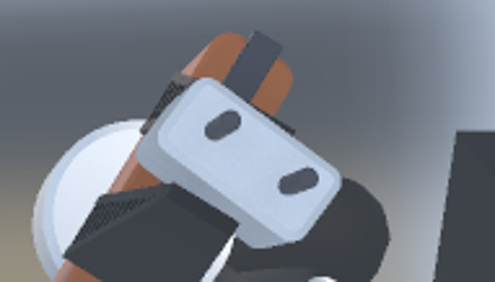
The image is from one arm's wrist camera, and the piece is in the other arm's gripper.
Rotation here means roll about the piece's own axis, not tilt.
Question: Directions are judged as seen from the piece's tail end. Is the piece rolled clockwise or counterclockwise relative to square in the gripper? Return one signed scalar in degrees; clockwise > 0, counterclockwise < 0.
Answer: -5
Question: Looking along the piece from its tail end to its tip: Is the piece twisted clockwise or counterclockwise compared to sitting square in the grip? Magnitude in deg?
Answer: 5° counterclockwise
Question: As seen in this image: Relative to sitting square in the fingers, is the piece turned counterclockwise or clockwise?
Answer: Clockwise
